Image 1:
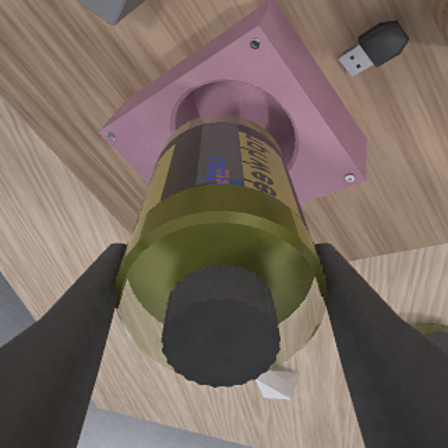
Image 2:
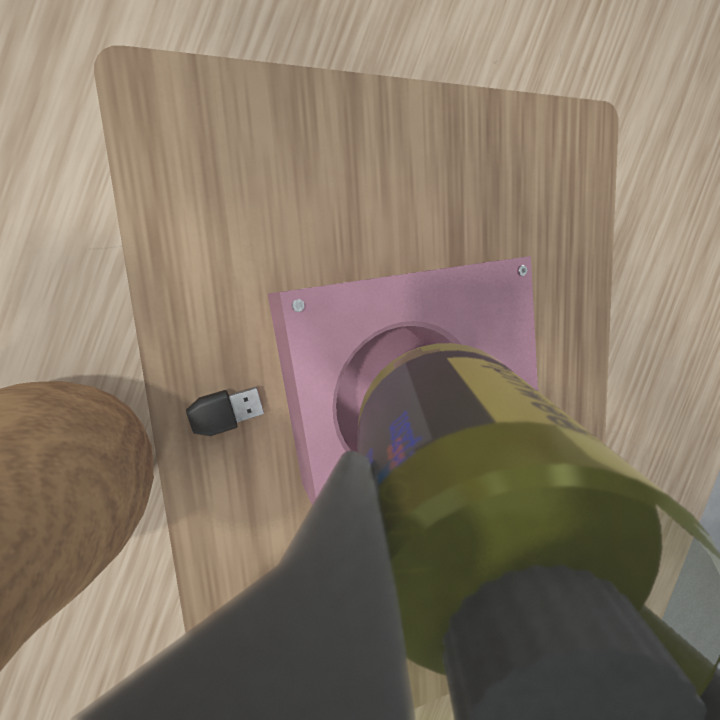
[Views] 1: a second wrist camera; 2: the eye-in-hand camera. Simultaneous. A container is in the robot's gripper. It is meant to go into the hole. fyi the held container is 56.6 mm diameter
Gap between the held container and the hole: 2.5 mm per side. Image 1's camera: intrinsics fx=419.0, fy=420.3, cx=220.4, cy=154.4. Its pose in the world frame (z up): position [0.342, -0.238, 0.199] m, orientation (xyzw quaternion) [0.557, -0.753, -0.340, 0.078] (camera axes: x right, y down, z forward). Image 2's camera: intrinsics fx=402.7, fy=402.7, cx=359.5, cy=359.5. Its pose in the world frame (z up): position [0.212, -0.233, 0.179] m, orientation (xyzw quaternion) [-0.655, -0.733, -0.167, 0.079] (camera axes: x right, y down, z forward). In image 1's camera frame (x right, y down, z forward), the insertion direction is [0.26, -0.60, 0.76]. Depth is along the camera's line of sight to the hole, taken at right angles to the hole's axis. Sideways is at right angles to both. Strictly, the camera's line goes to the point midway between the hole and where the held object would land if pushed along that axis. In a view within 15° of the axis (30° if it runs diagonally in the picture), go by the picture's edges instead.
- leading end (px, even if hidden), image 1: (220, 174)
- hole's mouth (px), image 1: (232, 139)
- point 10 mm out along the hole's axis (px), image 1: (227, 151)
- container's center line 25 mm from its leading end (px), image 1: (220, 202)
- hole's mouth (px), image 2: (410, 401)
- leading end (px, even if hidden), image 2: (441, 423)
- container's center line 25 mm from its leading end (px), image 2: (457, 459)
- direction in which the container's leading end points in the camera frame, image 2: [0.02, -0.25, 0.97]
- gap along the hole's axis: 29 mm
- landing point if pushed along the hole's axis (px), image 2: (404, 403)
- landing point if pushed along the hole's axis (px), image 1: (236, 137)

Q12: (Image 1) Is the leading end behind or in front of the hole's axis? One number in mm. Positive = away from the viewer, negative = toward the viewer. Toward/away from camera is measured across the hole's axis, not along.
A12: -2

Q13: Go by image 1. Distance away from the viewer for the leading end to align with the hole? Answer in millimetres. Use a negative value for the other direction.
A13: 2

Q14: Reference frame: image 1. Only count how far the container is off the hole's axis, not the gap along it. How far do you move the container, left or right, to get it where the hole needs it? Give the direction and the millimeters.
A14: 1 mm left

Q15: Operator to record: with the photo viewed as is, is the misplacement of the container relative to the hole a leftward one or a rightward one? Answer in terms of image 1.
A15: Rightward

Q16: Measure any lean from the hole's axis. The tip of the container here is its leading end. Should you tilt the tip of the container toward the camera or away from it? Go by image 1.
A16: toward

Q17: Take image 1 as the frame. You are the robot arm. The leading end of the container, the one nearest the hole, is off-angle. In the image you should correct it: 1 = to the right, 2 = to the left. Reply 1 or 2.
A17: 1

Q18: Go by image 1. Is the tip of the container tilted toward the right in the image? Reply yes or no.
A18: no

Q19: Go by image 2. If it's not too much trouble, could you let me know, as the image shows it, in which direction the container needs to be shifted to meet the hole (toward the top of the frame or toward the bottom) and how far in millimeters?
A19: Toward the top of the frame, 1 mm

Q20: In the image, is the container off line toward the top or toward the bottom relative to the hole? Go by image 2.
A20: Toward the bottom
